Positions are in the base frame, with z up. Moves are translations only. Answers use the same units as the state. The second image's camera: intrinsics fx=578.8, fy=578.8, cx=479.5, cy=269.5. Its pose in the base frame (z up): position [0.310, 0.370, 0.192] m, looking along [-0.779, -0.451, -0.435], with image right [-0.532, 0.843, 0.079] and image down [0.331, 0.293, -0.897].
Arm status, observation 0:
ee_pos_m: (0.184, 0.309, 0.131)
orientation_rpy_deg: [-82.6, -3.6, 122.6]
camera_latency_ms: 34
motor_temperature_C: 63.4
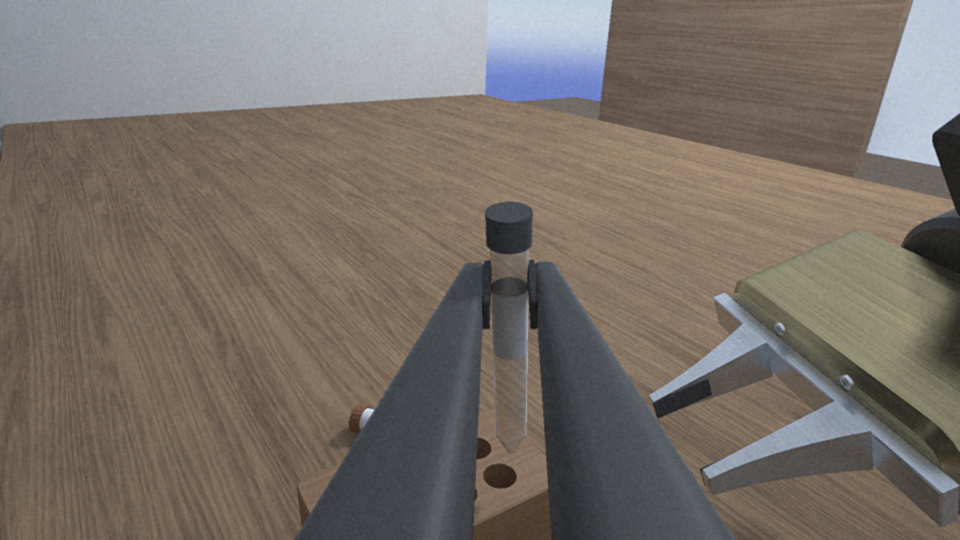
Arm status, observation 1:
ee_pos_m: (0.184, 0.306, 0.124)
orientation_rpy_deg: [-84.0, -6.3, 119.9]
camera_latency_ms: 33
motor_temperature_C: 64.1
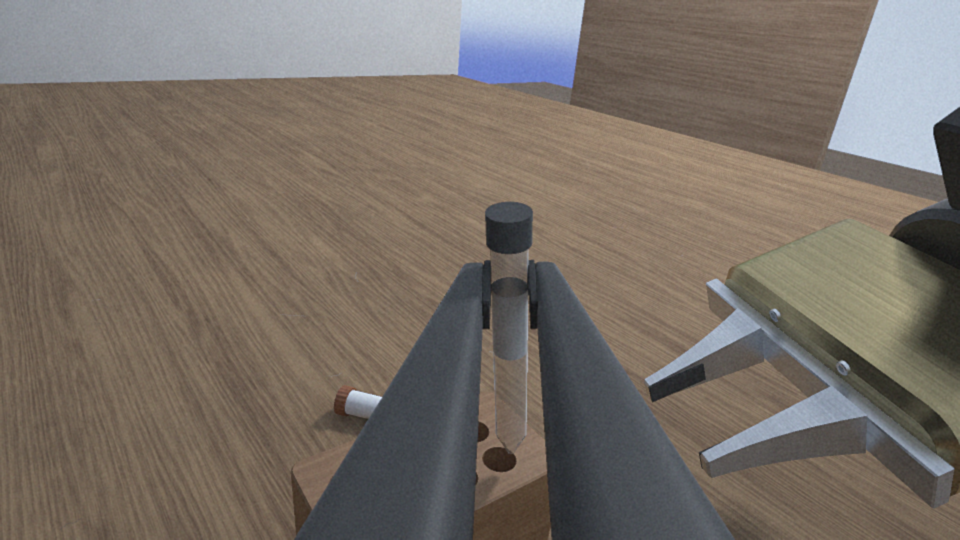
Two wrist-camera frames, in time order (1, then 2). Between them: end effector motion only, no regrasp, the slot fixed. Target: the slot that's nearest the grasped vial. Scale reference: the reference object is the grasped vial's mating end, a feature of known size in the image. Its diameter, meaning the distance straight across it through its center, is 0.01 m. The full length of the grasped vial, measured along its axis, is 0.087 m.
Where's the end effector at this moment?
(0.184, 0.306, 0.124)
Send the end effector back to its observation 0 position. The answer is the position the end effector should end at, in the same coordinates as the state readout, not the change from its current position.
(0.184, 0.309, 0.131)
